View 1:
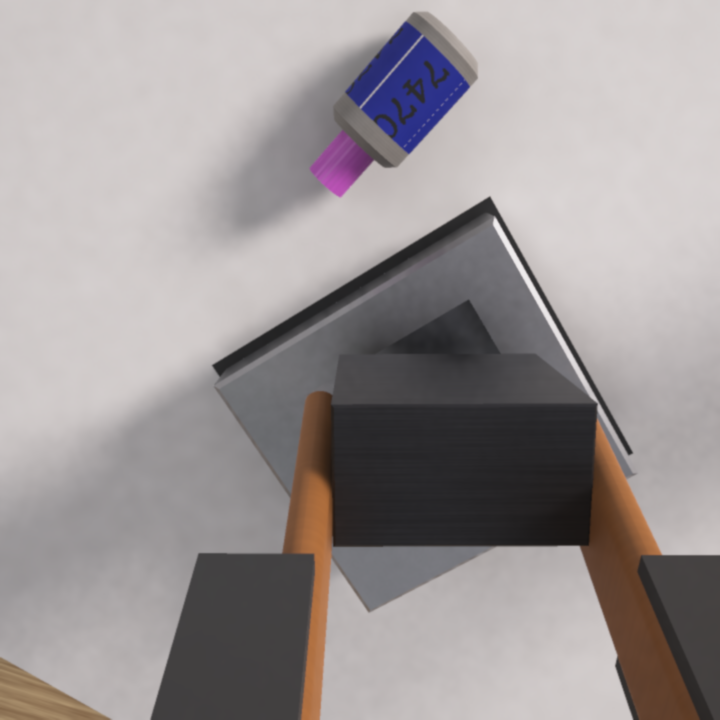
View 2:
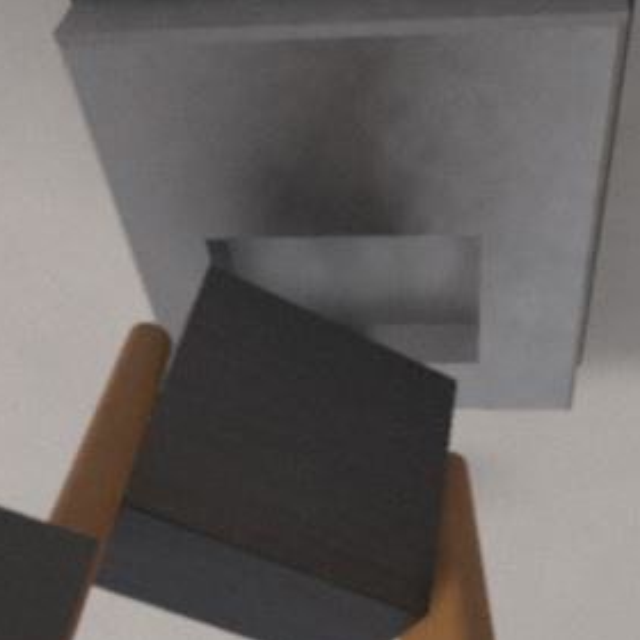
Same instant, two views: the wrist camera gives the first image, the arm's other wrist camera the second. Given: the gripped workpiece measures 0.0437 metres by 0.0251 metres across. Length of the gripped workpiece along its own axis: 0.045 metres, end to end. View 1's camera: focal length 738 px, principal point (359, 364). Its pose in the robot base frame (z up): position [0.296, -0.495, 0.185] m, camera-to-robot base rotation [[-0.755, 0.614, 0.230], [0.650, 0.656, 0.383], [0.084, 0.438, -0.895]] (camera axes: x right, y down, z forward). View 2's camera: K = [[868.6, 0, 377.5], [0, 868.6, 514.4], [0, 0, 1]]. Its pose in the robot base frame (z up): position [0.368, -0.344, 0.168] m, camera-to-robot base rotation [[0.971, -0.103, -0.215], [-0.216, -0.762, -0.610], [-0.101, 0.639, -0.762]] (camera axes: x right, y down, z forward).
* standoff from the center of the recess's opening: 16.8 mm
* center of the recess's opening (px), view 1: (414, 395)

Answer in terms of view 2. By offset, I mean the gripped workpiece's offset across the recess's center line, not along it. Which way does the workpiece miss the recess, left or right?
left

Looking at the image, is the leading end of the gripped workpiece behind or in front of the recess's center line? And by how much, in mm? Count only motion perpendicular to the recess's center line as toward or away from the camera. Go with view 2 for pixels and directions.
behind, 1.1 mm

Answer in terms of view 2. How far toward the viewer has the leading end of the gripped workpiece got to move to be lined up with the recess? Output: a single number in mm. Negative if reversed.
+1.1
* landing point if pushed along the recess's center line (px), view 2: (322, 304)
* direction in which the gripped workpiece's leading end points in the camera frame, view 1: [0.00, -0.20, 0.98]
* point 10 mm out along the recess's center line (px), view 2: (342, 342)

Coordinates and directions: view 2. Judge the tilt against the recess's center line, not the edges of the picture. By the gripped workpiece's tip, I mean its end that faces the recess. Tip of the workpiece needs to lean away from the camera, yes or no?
Yes
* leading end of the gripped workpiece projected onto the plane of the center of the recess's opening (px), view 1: (431, 386)

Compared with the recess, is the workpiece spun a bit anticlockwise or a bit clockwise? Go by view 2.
clockwise

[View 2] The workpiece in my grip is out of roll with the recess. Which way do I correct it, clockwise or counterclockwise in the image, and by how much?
Counterclockwise, by 31°.
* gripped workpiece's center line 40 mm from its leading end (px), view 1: (458, 466)
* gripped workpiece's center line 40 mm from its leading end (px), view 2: (258, 568)
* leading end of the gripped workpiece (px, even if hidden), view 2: (309, 368)
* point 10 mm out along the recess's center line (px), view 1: (416, 408)
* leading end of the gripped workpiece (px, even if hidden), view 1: (436, 408)
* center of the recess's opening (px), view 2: (349, 304)

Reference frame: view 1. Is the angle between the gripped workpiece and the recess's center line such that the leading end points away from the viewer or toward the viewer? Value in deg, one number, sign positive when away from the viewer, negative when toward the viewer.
+3

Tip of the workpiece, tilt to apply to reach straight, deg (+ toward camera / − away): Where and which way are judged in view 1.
3°
